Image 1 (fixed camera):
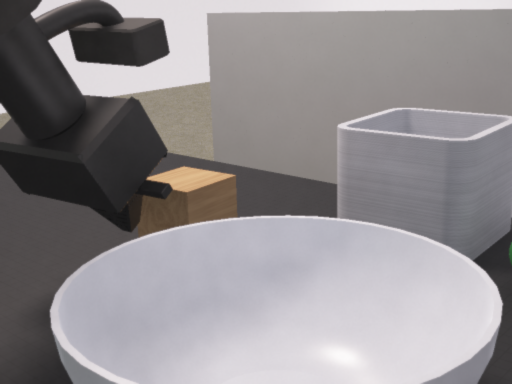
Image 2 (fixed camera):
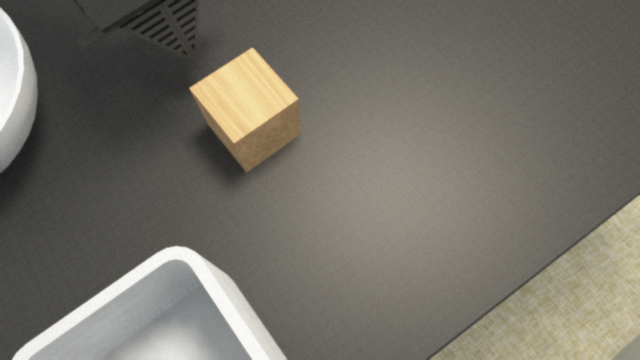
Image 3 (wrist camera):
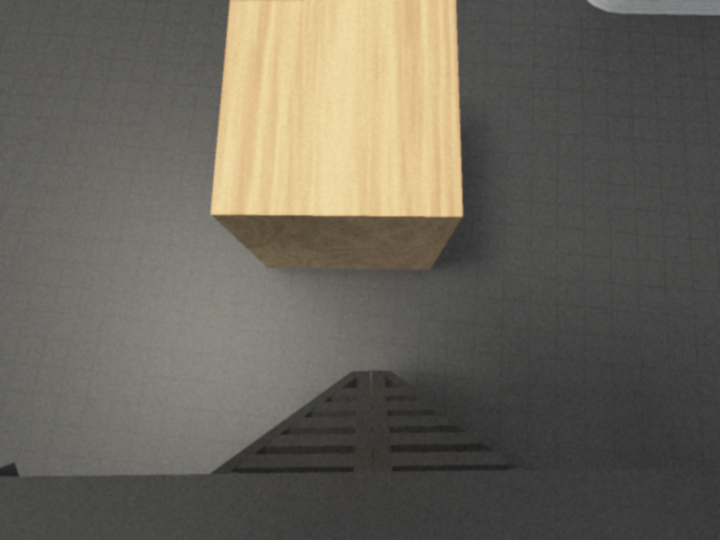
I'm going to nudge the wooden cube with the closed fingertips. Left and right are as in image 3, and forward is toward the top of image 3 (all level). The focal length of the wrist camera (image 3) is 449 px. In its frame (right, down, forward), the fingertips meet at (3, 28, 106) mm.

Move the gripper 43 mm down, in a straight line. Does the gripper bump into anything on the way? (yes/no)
yes

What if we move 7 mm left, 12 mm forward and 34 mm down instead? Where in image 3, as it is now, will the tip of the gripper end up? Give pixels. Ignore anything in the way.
(348, 344)

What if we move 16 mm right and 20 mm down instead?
(428, 385)

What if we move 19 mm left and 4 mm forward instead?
(292, 373)
